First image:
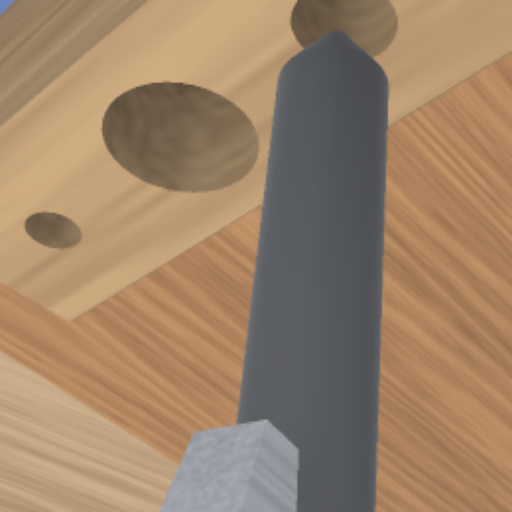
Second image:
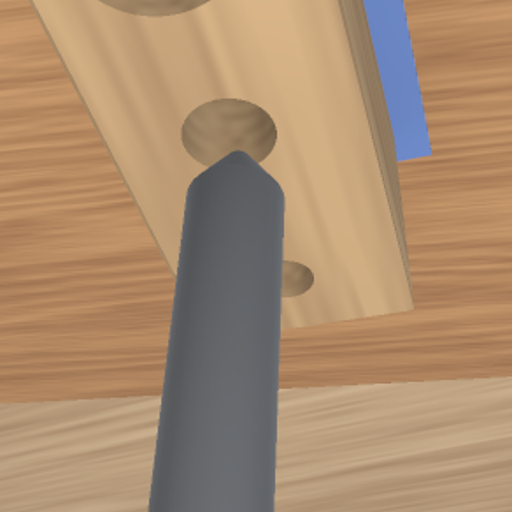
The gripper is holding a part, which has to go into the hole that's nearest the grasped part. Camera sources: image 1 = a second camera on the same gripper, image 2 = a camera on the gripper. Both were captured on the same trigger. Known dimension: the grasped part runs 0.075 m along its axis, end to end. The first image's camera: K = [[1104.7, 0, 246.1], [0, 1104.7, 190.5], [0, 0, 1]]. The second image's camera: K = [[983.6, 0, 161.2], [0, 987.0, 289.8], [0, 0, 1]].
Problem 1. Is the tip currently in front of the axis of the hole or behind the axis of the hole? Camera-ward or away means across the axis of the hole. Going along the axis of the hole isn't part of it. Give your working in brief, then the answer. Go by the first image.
The first image: tip at (336, 40), hole at (344, 23)
The second image: tip at (238, 159), hole at (228, 135)
Let g be the gap along the axis, d the offset away from the first image's camera, and s the offset to the right in the first image
s ≈ -0.6 mm
In the first image it looks 1.8 mm out along the axis: 0.65 g + 0.76 d = 1.8
In the second image it looks 2.7 mm out along the axis: 0.67 g - 0.37 d + 0.64 s = 2.7
Solving: g = 4.0 mm, d = -1.1 mm
=> in front
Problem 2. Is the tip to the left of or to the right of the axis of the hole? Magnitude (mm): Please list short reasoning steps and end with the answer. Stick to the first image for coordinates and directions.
Tip at (336, 40), hole at (344, 23)
Gap along the axis ≈ 4.1 mm
Pushed straight in, it lands at (338, 15)
Its miss has a component of 5.9 px to the left
Scale that way ≈ 9.34 px/mm
Offset = 5.9 / 9.34 = 0.6 mm
=> 0.6 mm left
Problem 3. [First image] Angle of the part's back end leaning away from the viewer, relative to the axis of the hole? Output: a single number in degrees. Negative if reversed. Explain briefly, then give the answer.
Tip at (336, 40)
30 mm back along its center line: (318, 276)
If it were straight, that would be at (313, 269)
The difference has a component of 6.2 px away from the viewer
At about 6.84 px/mm, that's 6.2 / 6.84 = 0.9 mm
Its back end leans asin(0.9 / 30) = 2° that way, so its tip points toward the viewer
=> +2
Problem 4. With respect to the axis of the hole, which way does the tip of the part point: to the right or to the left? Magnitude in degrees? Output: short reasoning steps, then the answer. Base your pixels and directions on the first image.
Tip at (336, 40)
30 mm back along its center line: (318, 276)
If it were straight, that would be at (313, 269)
The difference has a component of 5.9 px to the right
At about 11.48 px/mm, that's 5.9 / 11.48 = 0.5 mm
Its back end leans asin(0.5 / 30) = 1° that way, so its tip points to the left
=> 1° left
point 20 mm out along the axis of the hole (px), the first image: (330, 160)
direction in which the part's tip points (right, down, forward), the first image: [0.10, -0.77, 0.63]
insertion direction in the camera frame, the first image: [0.12, -0.75, 0.65]
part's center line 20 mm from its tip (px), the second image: (228, 291)
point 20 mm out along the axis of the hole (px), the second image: (224, 261)
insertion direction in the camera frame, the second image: [0.07, -0.78, 0.63]
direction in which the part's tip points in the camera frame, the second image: [0.10, -0.77, 0.63]
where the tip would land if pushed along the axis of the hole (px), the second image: (239, 136)
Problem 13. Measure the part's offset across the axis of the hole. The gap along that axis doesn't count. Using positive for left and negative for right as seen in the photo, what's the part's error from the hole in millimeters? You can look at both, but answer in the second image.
-1.2 mm
